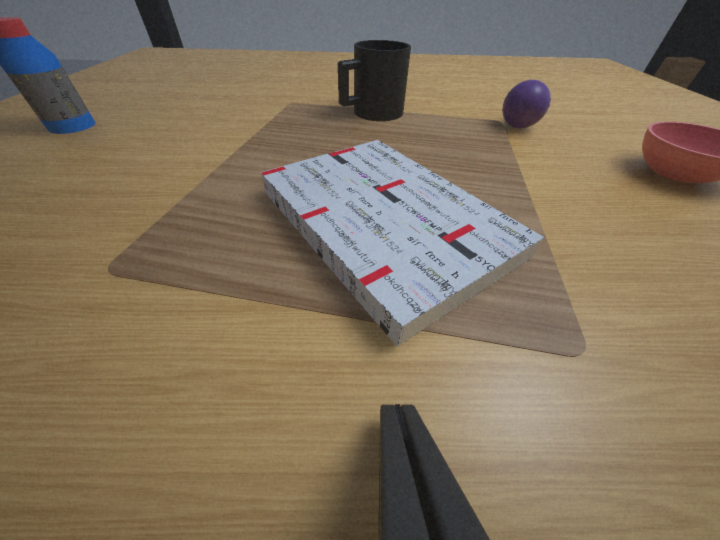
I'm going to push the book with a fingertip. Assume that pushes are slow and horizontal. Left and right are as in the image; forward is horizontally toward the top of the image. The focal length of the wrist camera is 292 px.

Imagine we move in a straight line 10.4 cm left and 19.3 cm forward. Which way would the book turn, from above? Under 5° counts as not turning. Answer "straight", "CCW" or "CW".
straight

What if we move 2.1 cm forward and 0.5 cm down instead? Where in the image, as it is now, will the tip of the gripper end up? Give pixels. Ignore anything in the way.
[392, 375]

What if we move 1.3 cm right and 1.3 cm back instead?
[428, 446]
